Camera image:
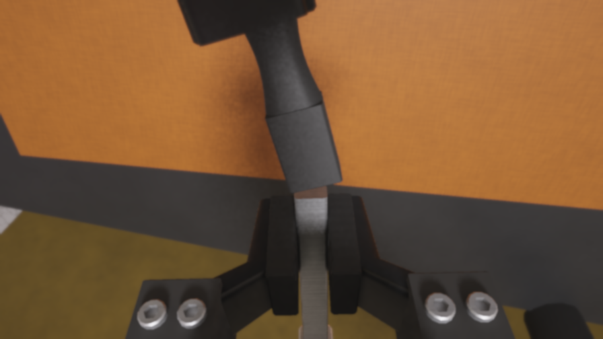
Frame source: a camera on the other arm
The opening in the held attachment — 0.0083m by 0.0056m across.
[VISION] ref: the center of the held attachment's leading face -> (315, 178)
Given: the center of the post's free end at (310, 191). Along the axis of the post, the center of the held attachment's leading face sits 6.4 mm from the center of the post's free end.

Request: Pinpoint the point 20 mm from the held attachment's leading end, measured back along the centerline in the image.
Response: (292, 97)
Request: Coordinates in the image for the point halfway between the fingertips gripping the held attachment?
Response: (264, 15)
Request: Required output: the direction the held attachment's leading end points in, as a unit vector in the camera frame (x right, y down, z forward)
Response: [0.27, 0.85, 0.44]
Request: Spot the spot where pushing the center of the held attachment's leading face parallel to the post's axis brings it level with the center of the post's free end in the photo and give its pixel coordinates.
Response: (316, 200)
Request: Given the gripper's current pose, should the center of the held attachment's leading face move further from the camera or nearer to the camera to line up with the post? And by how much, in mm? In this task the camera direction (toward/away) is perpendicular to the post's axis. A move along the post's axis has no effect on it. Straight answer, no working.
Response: further, 3.3 mm
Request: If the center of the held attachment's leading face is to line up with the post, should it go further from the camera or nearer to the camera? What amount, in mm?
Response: further, 3.3 mm
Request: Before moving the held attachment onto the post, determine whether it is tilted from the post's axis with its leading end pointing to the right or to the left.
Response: right
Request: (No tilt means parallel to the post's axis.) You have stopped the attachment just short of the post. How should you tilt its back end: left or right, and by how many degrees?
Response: Right, 13°
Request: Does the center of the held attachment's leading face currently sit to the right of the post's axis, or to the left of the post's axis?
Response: right
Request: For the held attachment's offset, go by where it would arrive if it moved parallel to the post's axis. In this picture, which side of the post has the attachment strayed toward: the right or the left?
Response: It has strayed toward the right.
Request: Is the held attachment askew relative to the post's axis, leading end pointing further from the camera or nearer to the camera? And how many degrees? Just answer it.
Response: nearer, 6°
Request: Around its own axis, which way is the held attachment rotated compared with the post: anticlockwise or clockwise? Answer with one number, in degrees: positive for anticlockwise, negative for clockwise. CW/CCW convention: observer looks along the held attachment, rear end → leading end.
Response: 0
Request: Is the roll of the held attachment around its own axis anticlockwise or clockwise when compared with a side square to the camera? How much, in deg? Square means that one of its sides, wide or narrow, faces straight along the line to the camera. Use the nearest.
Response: clockwise, 7°
